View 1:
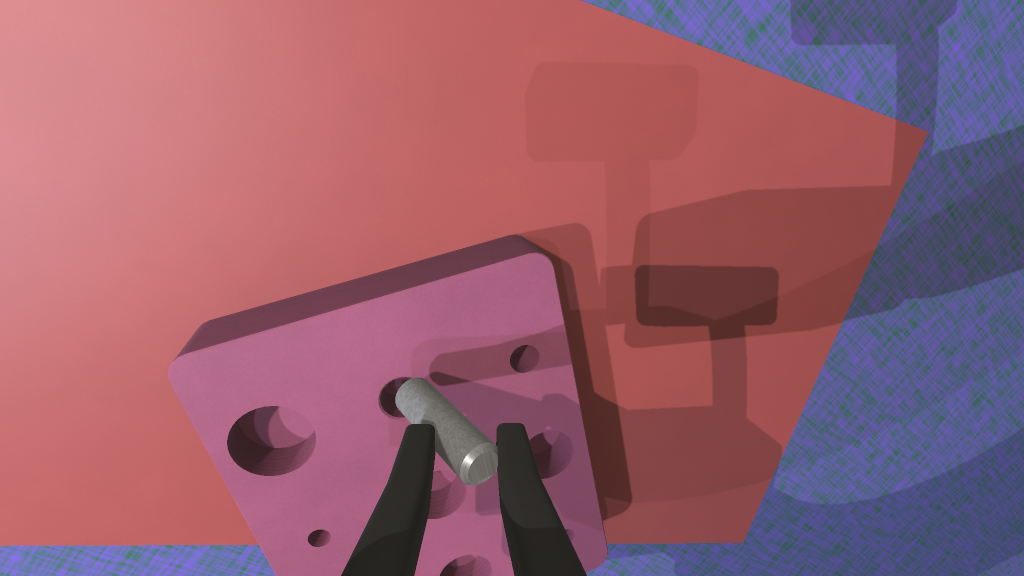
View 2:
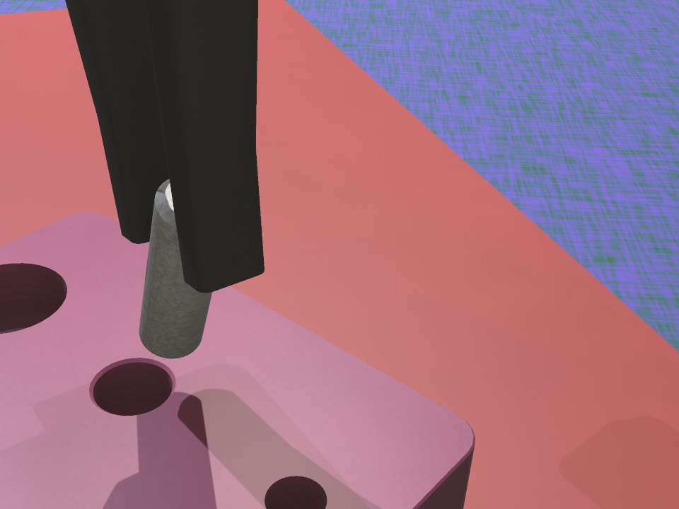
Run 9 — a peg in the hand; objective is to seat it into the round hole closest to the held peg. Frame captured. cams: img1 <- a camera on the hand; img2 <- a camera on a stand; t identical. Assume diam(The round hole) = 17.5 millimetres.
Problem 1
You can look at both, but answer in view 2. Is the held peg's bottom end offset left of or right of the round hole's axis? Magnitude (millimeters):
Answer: Right, 9.2 mm
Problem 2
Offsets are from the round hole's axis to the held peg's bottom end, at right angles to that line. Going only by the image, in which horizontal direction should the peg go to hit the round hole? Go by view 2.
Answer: Leftward
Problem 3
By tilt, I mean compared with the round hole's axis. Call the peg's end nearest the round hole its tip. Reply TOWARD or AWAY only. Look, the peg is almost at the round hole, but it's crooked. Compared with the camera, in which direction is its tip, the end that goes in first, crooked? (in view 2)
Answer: AWAY
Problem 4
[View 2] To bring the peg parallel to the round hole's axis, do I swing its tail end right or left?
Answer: Left
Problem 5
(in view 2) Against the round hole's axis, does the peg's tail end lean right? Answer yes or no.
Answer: Yes
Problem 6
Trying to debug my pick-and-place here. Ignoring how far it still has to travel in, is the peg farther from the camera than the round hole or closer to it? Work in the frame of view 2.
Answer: Farther
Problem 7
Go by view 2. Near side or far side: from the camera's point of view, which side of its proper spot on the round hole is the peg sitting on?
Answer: Far side
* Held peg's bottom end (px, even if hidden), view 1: (411, 393)
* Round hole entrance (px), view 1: (404, 398)
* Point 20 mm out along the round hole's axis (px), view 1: (407, 428)
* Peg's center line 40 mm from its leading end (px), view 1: (470, 453)
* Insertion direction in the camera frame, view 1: [-0.26, -0.32, 0.91]
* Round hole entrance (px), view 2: (132, 385)
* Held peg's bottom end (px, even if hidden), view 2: (170, 335)
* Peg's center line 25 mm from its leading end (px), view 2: (181, 269)
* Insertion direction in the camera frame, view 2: [-0.04, 0.83, 0.56]
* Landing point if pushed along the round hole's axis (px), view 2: (173, 375)
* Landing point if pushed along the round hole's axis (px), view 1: (408, 377)
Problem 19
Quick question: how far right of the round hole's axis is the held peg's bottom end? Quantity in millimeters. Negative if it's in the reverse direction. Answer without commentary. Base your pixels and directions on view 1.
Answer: 2.9
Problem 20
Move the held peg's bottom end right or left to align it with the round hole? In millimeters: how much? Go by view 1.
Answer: Left, 2.9 mm
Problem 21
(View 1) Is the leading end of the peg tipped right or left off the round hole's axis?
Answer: Left
